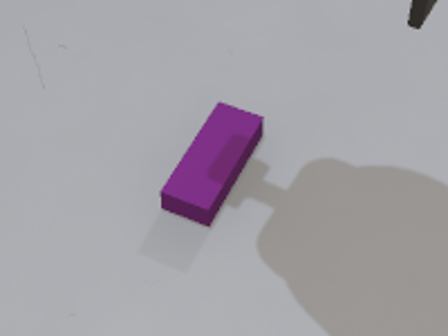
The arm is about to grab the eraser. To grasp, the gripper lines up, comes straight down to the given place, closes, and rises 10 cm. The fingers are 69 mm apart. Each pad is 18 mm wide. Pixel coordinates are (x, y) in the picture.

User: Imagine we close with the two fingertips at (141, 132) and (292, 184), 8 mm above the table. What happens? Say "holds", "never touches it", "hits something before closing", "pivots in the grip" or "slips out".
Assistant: holds
